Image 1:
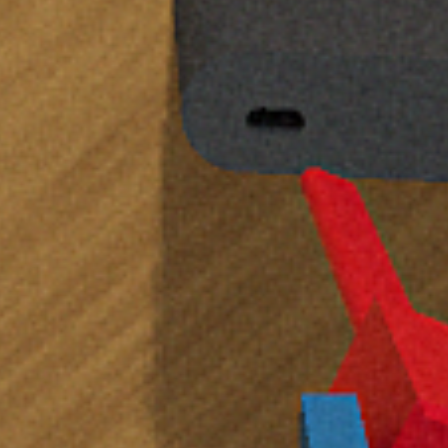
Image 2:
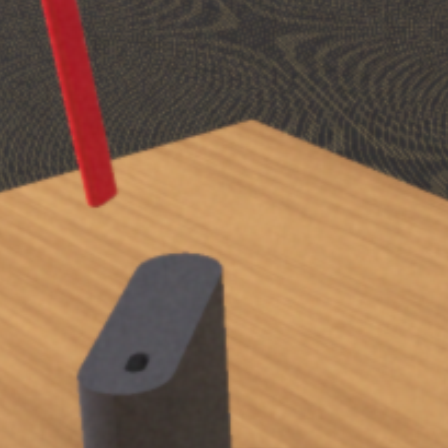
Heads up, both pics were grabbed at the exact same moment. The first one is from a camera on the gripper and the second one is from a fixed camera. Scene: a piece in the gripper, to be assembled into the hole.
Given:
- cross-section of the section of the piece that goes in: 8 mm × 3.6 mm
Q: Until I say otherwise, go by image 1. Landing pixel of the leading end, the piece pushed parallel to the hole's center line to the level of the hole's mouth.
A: (304, 88)
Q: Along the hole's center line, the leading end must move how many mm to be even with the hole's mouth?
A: 33.8 mm
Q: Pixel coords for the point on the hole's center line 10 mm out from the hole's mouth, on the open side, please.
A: (280, 149)
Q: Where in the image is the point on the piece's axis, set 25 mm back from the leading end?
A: (354, 250)
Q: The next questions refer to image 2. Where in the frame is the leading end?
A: (103, 201)
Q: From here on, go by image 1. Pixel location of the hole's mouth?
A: (275, 122)
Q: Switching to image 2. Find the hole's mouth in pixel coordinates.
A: (137, 362)
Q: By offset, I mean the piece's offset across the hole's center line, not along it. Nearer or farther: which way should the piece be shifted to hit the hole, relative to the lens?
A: Nearer
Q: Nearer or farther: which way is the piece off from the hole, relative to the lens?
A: Farther
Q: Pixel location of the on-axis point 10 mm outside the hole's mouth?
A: (134, 318)
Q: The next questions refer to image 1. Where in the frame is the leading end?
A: (328, 186)
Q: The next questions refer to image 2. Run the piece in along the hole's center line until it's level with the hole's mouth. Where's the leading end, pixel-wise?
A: (115, 353)
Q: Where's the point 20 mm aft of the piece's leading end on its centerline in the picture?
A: (82, 105)
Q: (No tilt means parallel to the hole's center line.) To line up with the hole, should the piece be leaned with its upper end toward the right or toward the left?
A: Its upper end should be leaned toward the right.
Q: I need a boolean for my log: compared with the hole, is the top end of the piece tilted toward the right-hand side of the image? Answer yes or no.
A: no
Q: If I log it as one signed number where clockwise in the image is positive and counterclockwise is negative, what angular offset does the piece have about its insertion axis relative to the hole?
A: 20°
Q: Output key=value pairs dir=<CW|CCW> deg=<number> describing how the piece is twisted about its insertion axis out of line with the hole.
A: dir=CW deg=20
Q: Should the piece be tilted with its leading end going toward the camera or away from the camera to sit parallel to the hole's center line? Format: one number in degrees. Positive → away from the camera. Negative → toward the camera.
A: 2
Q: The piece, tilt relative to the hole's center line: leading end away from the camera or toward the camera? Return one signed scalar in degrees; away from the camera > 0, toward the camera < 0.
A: -2
